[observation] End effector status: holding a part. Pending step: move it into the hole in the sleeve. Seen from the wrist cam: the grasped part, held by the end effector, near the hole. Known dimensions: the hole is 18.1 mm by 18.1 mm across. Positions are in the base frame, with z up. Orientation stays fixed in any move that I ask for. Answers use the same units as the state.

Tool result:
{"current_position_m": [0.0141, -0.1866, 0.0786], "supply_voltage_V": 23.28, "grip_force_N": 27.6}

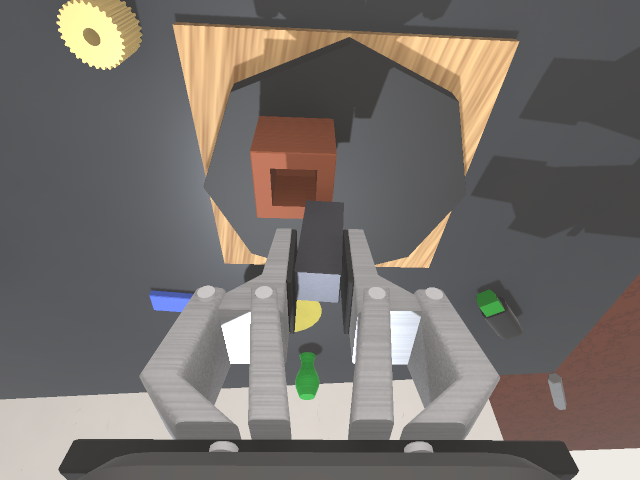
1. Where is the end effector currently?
[0.0141, -0.1866, 0.0786]

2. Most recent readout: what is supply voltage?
23.28 V
